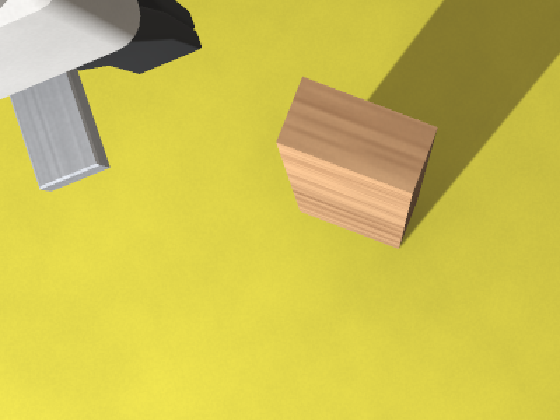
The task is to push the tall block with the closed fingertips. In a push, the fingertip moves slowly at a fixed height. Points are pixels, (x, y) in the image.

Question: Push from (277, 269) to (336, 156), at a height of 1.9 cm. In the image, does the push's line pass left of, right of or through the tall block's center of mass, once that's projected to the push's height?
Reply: Left of it

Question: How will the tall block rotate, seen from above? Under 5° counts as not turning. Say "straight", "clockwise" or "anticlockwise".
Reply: clockwise
